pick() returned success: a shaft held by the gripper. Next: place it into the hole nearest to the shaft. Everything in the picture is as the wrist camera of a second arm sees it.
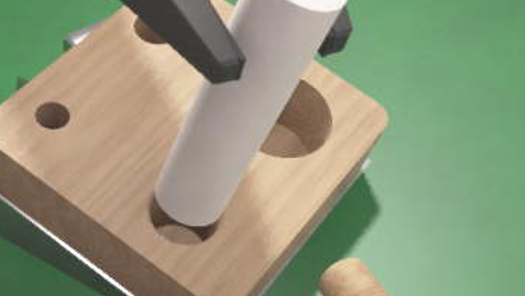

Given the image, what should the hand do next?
Tilt the shaft's tail end 8.4° left and 8.0° toward the camera, pivoting on its tip. Then slide it straight in.
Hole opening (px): [185, 212]
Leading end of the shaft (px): [189, 197]
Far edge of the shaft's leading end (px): [195, 171]
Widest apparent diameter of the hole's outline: 71 px
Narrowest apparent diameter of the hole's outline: 59 px
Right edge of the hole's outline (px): [219, 221]
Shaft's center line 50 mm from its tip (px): [231, 116]
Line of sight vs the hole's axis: 33.5°
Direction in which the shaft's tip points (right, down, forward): [-0.33, 0.52, 0.79]
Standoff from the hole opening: 0.0122 m
